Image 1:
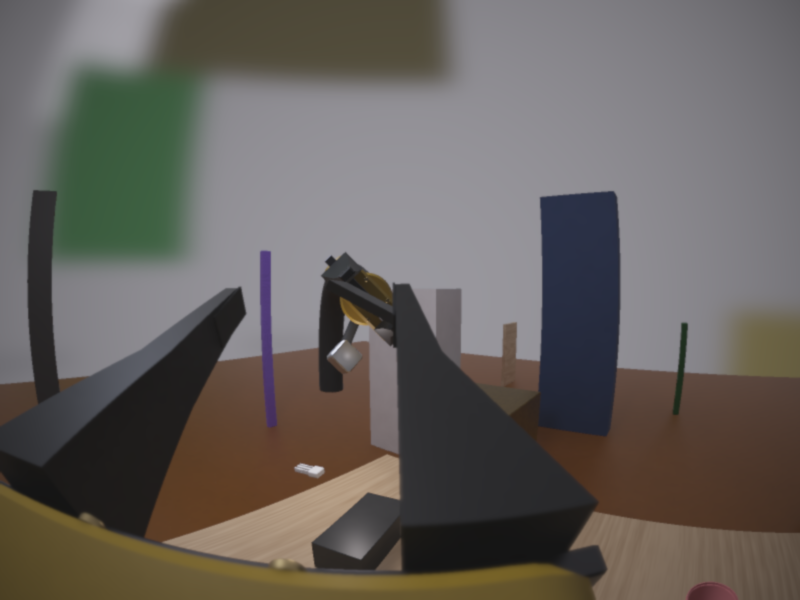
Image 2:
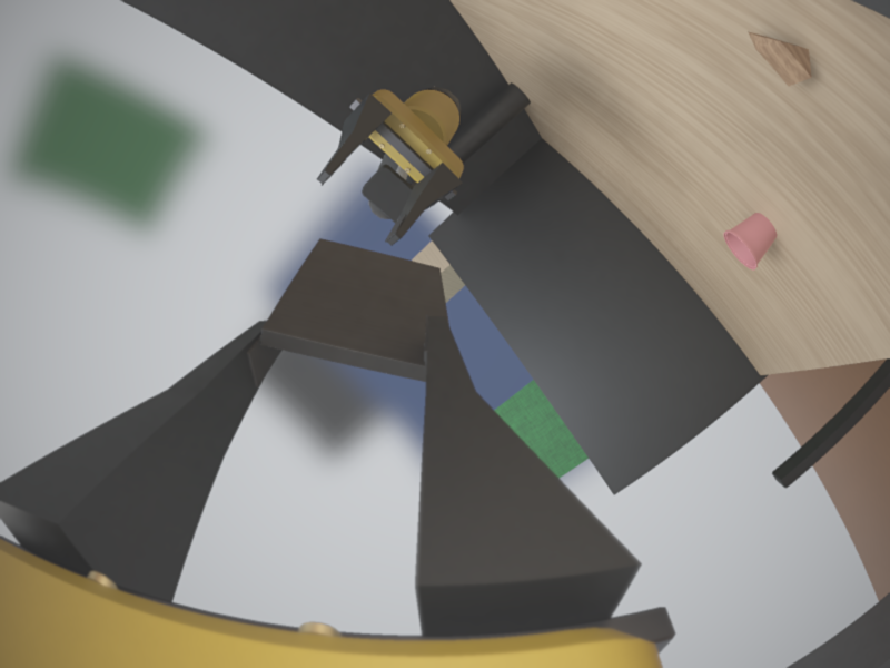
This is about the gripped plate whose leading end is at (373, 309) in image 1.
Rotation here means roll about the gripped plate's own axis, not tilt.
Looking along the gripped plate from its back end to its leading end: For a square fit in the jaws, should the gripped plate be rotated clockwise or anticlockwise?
anticlockwise
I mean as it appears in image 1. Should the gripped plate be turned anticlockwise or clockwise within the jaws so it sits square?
clockwise
